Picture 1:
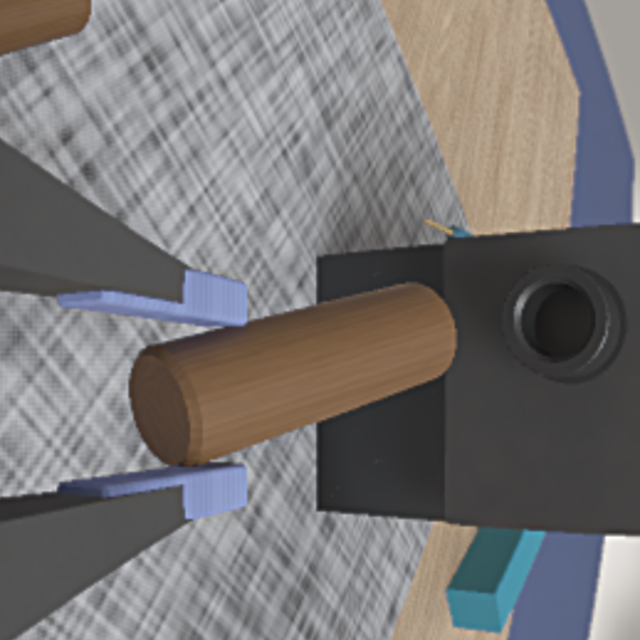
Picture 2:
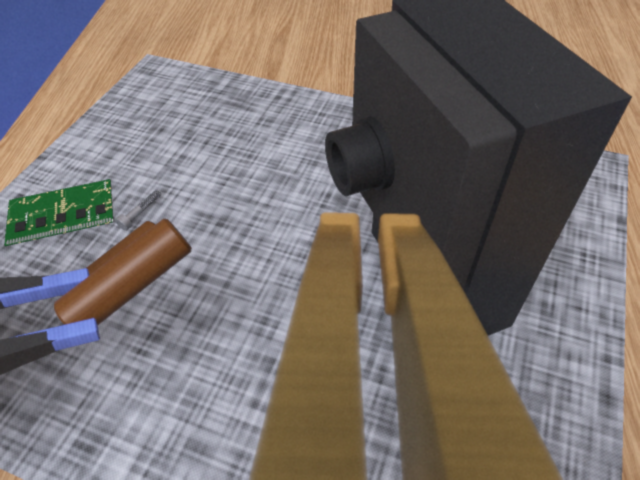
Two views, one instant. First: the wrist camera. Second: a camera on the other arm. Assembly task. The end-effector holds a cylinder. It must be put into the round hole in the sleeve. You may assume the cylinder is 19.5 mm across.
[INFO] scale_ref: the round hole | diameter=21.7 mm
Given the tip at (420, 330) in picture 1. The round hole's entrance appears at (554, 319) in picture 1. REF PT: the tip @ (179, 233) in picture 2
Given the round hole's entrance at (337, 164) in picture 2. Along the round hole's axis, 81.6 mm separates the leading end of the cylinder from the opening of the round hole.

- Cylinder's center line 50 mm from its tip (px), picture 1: (215, 393)

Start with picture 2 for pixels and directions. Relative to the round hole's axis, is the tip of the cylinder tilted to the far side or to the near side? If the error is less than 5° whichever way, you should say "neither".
neither

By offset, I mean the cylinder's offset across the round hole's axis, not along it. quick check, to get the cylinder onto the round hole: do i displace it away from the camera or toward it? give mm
away from the camera, 2.7 mm
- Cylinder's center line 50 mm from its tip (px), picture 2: (88, 304)
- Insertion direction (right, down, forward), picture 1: [0.57, 0.00, 0.82]
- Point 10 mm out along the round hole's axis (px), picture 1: (544, 316)
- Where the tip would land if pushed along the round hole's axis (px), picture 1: (538, 351)

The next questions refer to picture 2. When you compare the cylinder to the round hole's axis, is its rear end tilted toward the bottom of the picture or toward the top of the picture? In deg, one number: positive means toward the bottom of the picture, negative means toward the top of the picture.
21

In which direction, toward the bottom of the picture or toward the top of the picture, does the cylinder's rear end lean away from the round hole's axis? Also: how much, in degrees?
Down, 21°
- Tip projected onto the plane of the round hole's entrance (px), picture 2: (344, 184)
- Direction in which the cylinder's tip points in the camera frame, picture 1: [0.75, -0.25, 0.61]
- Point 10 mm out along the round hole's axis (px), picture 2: (318, 170)

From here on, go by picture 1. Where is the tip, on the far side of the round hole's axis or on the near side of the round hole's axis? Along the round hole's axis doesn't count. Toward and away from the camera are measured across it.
Far side

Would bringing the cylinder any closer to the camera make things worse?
No

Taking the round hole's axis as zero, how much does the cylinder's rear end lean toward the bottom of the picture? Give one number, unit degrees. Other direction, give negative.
18

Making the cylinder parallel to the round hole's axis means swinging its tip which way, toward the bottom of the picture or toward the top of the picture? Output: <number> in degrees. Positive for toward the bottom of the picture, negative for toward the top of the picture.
18
